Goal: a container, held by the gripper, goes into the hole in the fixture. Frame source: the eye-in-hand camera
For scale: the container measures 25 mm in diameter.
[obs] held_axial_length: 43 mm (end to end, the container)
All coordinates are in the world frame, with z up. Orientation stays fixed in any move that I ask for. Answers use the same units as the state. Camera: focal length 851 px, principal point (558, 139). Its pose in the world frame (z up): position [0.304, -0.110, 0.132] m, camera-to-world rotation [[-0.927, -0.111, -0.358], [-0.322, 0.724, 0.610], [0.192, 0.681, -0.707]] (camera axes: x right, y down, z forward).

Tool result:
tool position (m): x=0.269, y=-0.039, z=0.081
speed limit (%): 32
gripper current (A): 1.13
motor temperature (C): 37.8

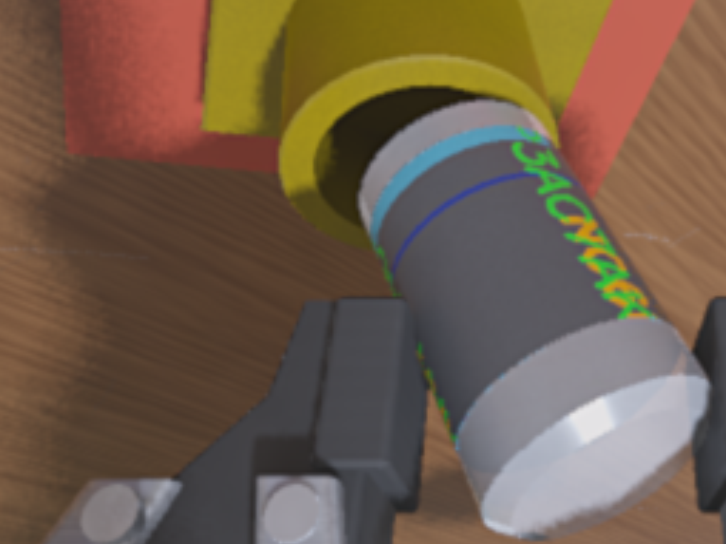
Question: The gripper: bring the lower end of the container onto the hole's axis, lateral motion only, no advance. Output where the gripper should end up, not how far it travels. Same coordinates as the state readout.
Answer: x=0.272, y=-0.036, z=0.081

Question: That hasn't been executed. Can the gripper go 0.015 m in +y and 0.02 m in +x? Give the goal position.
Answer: x=0.289, y=-0.024, z=0.081
